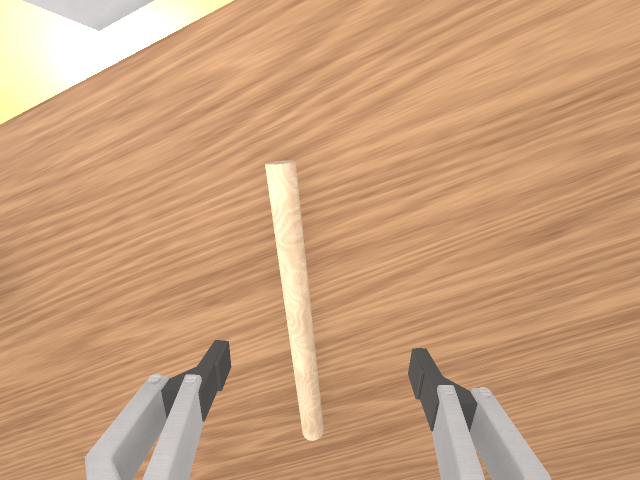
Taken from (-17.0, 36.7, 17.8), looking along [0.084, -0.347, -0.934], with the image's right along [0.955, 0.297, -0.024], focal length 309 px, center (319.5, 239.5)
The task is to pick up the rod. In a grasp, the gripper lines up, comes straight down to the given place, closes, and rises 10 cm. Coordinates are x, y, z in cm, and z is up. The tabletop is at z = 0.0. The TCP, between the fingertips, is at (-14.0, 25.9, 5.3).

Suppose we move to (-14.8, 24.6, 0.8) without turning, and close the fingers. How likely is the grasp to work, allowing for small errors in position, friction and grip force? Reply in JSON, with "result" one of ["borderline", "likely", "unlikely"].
{"result": "borderline"}

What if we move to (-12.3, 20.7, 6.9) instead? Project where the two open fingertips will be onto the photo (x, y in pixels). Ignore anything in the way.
(233, 461) and (408, 469)

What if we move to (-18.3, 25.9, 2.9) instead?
(169, 306) and (329, 312)
